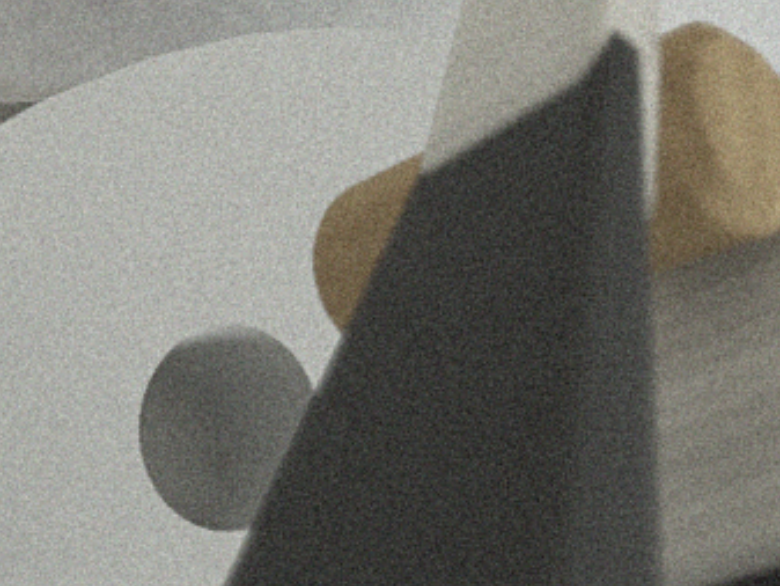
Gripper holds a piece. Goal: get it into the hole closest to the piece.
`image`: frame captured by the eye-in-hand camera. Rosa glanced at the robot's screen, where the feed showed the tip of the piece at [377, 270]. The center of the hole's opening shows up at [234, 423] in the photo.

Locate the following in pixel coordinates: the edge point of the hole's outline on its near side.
[146, 471]
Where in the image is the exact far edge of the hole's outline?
[310, 382]
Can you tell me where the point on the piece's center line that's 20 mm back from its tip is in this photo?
[560, 195]
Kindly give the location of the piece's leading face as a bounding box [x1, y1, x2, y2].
[319, 204, 431, 338]
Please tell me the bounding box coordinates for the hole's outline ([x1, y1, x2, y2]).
[139, 324, 319, 531]
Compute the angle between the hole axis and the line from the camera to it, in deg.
34
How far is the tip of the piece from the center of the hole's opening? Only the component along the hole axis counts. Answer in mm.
25.0 mm
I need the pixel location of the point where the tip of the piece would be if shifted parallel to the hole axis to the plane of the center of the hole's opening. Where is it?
[194, 368]
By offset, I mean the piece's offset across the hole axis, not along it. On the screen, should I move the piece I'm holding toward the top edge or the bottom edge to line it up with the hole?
bottom
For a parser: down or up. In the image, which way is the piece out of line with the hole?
up
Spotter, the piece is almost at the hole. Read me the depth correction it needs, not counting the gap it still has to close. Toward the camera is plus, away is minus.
-1.6 mm
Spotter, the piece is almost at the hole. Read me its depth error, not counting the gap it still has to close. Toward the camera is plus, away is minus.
+1.6 mm
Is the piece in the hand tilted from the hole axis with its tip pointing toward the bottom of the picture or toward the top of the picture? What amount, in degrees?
4° up
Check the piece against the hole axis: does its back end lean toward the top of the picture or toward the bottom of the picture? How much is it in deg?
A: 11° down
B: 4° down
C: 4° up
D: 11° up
B
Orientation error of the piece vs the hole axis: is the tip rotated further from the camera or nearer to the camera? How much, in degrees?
4° further
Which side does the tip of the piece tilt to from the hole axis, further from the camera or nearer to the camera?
further
